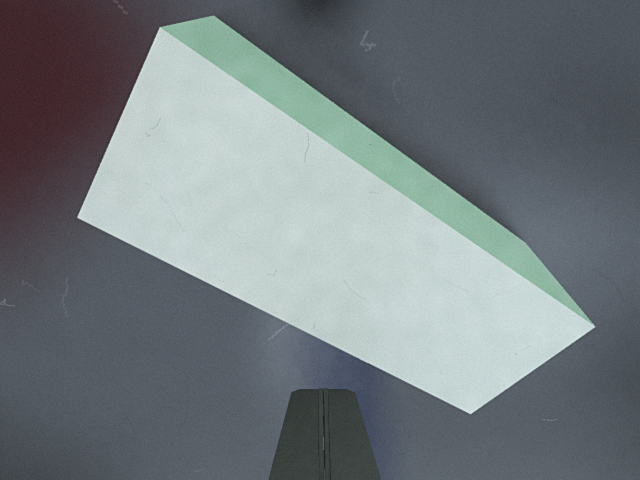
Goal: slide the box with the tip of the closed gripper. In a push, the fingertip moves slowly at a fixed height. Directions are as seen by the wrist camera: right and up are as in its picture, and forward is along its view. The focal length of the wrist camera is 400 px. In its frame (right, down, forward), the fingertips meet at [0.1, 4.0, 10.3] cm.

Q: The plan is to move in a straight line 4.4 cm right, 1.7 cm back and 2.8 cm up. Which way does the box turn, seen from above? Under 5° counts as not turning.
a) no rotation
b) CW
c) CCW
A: c
